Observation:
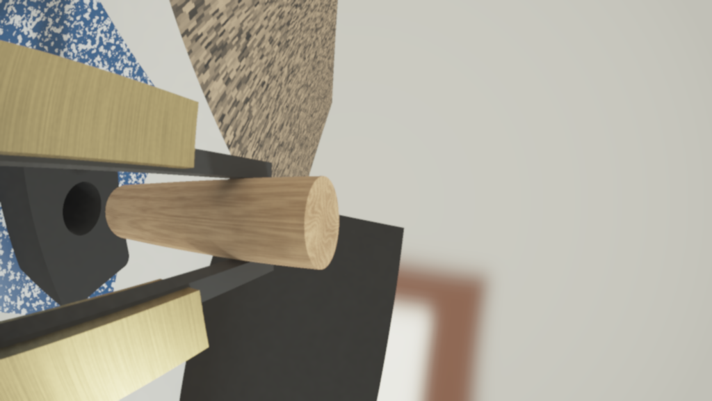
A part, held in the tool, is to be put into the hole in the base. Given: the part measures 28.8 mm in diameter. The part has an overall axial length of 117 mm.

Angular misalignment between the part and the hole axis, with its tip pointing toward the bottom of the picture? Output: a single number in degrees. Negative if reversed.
+6
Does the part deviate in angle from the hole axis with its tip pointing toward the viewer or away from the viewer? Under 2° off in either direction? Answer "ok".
Away
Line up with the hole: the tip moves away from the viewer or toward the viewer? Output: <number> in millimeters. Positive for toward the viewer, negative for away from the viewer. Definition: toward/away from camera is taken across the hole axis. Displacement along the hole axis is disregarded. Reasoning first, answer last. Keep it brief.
Tip at (127, 211), hole at (82, 208)
Gap along the axis ≈ 47.7 mm
Pushed straight in, it lands at (82, 194)
Its miss has a component of 4.3 px toward the viewer
Scale that way ≈ 1.12 px/mm
Offset = 4.3 / 1.12 = 3.8 mm
=> -3.8
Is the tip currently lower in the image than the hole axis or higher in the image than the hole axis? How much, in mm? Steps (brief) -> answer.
Tip at (127, 211), hole at (82, 208)
Gap along the axis ≈ 47.7 mm
Pushed straight in, it lands at (82, 194)
Its miss has a component of 12.9 px toward the top of the picture
Scale that way ≈ 1.58 px/mm
Offset = 12.9 / 1.58 = 8.2 mm
=> 8.2 mm higher
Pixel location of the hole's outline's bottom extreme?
(75, 235)
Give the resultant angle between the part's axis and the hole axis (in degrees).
19
